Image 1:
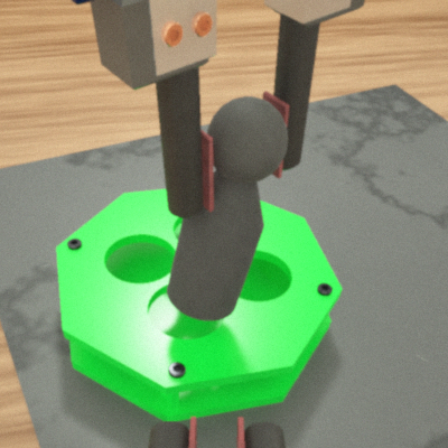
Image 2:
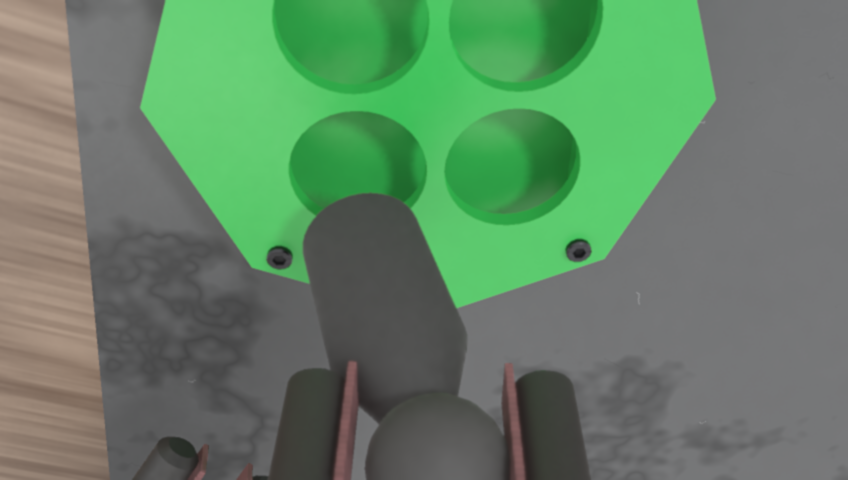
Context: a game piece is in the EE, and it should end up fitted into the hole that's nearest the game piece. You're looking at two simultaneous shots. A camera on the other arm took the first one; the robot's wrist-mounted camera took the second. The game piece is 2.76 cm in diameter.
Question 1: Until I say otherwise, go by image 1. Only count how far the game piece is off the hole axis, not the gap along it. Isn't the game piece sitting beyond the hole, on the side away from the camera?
No
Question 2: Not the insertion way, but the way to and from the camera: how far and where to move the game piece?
7 mm farther from the camera
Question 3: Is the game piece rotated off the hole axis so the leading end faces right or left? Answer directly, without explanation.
left
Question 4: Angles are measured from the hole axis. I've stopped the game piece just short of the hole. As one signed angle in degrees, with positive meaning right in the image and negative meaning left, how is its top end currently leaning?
10.7°
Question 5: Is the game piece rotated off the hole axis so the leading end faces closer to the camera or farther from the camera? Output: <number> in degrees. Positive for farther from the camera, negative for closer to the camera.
-6.2
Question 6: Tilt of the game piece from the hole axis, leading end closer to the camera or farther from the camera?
closer
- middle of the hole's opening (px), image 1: (186, 308)
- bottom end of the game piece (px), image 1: (201, 296)
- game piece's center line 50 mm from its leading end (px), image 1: (235, 181)
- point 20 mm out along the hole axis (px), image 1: (187, 274)
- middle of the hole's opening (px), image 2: (358, 172)
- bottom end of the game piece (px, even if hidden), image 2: (361, 241)
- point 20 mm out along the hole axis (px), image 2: (356, 221)
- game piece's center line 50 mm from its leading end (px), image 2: (417, 406)
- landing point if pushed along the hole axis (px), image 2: (362, 204)
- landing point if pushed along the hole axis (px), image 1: (200, 322)
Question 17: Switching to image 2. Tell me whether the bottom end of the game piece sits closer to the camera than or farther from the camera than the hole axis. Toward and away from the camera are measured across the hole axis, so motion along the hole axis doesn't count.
farther
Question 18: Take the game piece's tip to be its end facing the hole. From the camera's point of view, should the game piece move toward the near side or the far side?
Toward the near side.
